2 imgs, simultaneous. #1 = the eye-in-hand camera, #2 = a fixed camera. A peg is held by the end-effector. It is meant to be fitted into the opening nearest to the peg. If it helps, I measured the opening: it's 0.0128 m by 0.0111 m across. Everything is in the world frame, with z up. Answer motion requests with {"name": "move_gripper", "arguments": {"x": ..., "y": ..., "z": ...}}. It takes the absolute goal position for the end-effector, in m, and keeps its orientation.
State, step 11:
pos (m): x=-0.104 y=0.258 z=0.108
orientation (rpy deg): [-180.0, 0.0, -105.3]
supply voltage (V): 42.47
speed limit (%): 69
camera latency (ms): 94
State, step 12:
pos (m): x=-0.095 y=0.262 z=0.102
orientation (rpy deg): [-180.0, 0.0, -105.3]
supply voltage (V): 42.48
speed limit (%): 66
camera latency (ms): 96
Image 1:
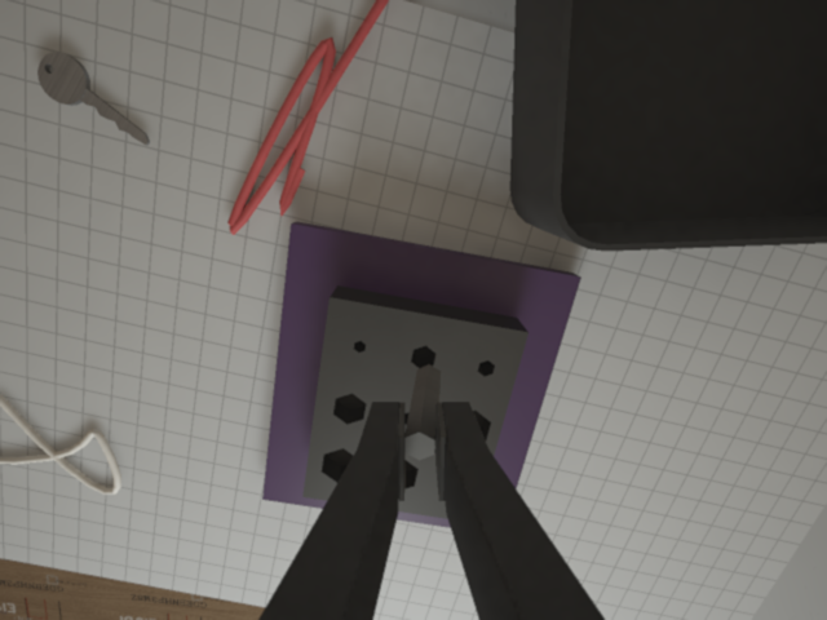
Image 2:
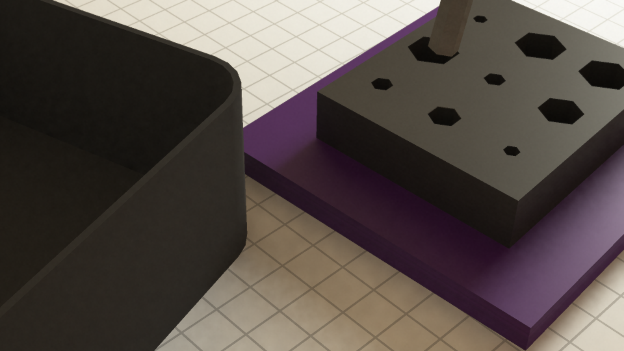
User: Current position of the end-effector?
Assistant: x=-0.095 y=0.262 z=0.102
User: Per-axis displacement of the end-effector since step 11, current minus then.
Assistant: x=0.009 y=0.004 z=-0.006
